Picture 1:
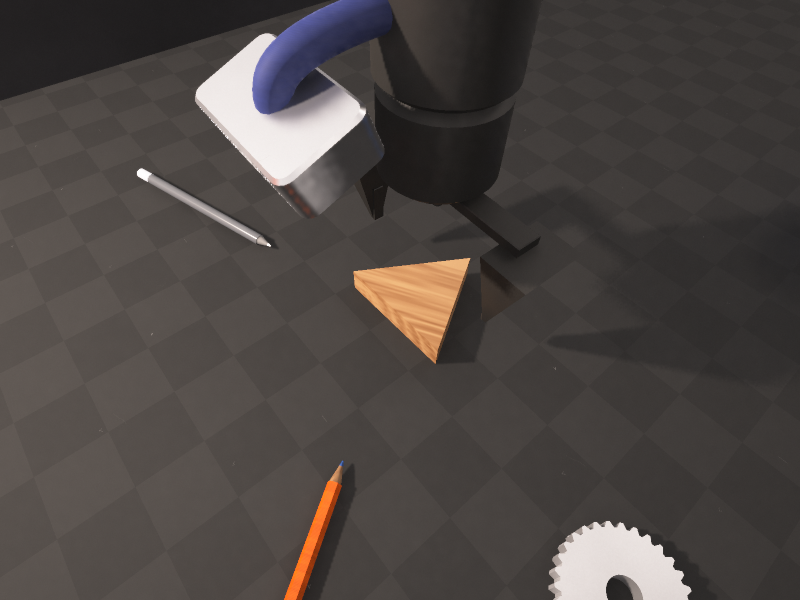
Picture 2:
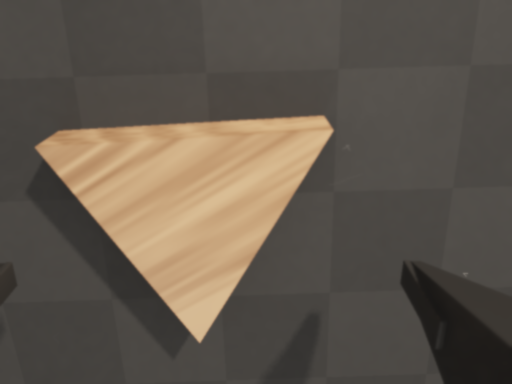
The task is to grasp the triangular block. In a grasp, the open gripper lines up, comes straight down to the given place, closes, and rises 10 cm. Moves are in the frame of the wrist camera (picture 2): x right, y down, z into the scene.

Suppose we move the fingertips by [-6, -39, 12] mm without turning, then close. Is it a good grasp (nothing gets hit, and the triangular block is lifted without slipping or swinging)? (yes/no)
yes

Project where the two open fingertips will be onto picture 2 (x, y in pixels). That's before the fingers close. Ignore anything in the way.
[16, 126] and [367, 125]
